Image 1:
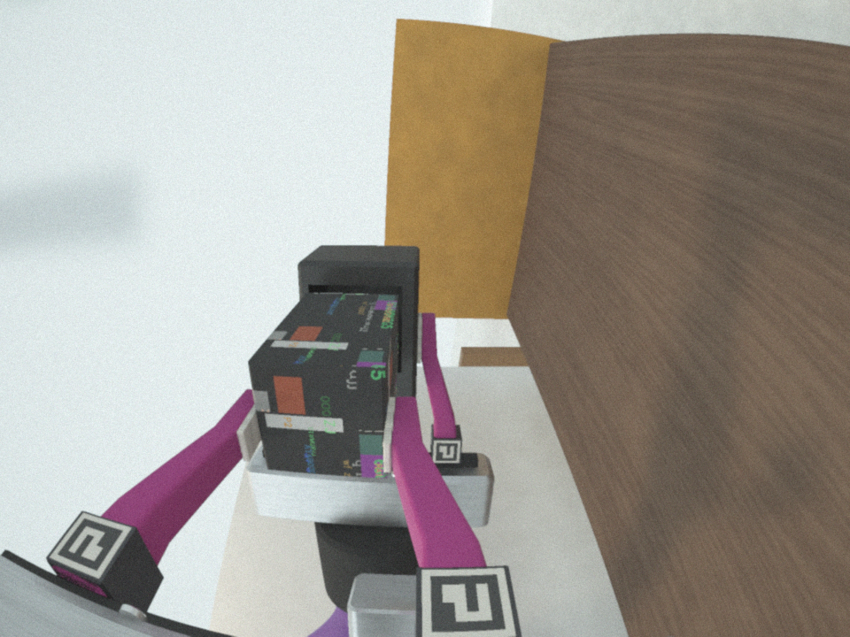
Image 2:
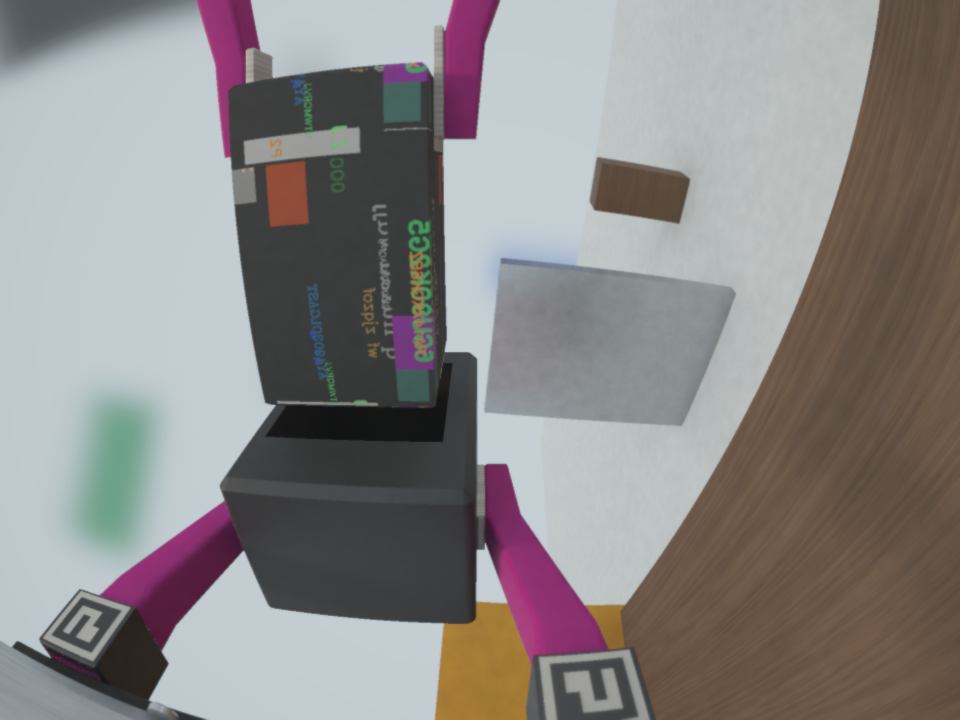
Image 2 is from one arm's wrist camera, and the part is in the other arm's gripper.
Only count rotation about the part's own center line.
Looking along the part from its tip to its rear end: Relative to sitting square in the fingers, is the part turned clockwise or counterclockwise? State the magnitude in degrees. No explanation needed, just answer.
0°
